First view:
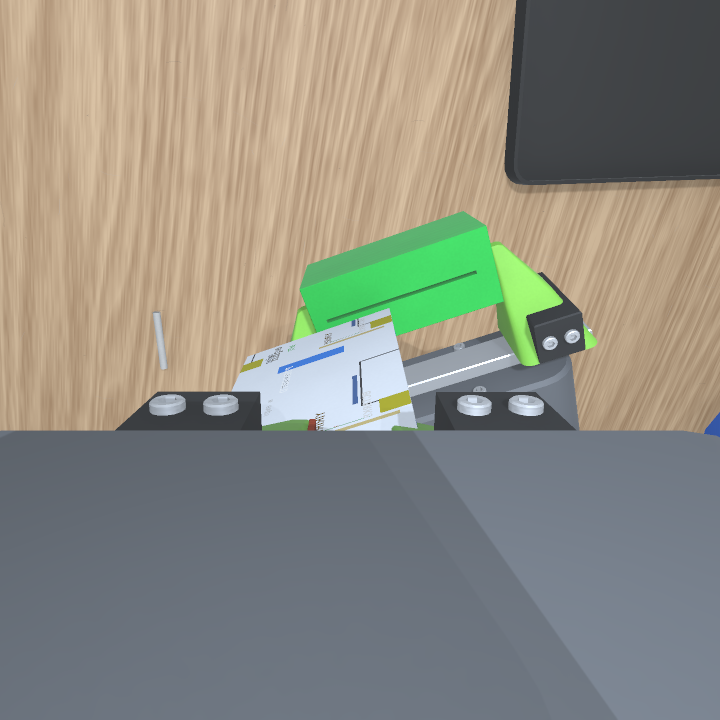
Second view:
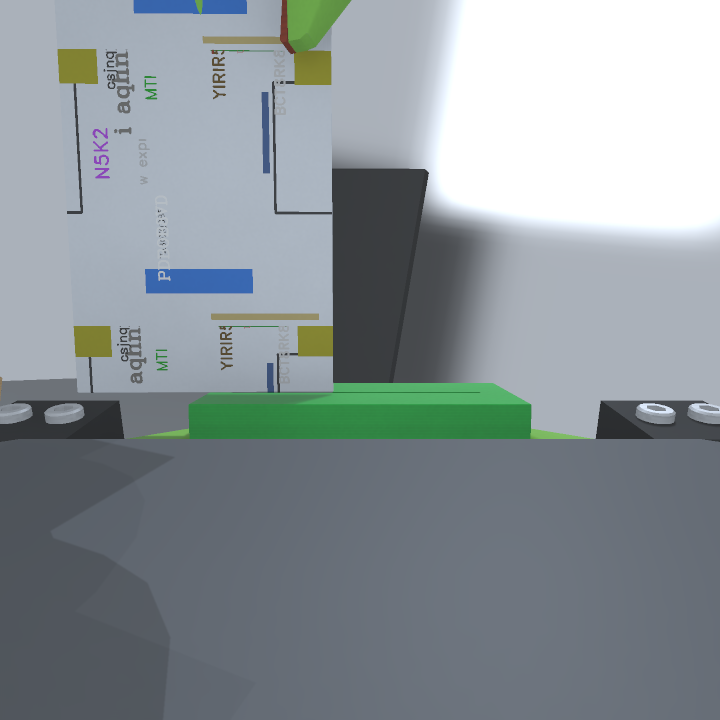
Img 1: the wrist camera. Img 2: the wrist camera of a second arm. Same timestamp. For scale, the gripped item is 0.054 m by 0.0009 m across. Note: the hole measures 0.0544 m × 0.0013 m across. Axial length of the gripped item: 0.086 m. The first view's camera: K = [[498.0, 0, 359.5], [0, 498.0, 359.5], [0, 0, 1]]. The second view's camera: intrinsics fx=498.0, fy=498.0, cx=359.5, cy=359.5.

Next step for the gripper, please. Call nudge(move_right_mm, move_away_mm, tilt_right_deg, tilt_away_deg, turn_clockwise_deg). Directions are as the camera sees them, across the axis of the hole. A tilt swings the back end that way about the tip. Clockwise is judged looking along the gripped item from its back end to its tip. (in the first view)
nudge(29.8, -11.7, 0, 0, 1)
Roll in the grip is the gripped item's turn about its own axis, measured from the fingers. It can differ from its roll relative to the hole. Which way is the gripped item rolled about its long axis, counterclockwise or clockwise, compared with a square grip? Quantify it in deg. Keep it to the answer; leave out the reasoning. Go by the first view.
counterclockwise, 20°
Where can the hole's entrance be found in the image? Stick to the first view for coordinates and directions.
(400, 297)
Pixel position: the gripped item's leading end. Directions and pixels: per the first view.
(317, 333)
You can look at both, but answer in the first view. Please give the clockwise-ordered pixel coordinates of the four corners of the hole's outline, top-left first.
(329, 319), (473, 271), (474, 274), (330, 322)
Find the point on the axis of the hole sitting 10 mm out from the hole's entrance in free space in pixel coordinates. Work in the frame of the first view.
(403, 306)
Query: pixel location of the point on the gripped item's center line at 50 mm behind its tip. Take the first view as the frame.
(306, 401)
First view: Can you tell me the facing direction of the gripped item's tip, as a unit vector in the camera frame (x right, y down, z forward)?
[-0.02, -0.41, 0.91]
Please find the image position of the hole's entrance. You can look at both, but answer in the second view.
(356, 392)
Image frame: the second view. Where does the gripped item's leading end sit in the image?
(206, 392)
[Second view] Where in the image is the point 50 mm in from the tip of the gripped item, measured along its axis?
(198, 148)
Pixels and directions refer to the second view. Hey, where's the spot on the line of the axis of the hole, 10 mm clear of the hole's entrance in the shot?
(356, 346)
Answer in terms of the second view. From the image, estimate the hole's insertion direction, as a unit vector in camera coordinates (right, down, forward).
[0.00, 0.99, 0.10]
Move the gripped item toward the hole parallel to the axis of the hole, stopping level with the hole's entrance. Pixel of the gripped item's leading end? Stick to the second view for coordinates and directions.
(206, 394)
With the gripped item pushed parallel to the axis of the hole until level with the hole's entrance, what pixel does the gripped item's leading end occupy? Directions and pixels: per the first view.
(317, 333)
